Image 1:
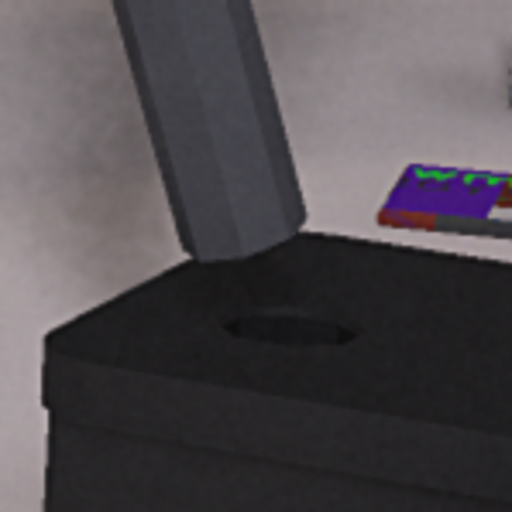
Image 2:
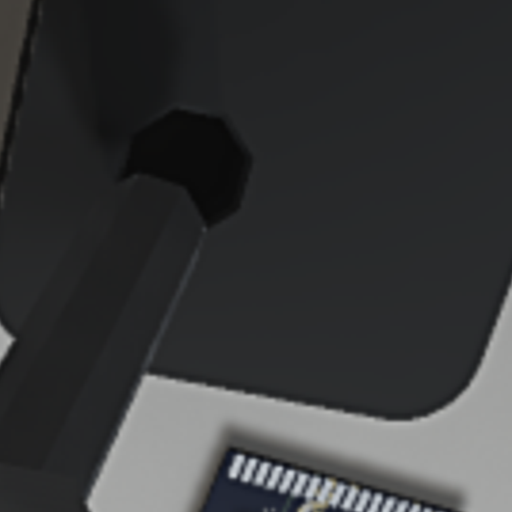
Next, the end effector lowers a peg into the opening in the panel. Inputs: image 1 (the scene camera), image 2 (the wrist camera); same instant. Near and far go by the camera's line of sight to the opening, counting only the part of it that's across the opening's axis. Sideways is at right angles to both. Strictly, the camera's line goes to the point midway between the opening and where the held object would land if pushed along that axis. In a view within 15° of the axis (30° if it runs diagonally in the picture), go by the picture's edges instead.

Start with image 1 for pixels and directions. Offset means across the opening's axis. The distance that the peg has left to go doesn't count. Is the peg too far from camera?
No
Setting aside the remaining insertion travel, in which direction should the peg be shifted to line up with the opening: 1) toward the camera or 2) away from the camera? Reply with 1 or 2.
2
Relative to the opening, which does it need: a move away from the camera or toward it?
away
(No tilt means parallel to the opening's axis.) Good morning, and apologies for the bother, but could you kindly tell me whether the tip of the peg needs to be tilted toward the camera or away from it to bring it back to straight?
Toward
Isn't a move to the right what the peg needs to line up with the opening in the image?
Yes
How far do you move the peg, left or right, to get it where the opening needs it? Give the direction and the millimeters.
5 mm right
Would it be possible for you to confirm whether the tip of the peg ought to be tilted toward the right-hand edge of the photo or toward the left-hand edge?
It ought to be tilted toward the left-hand edge.
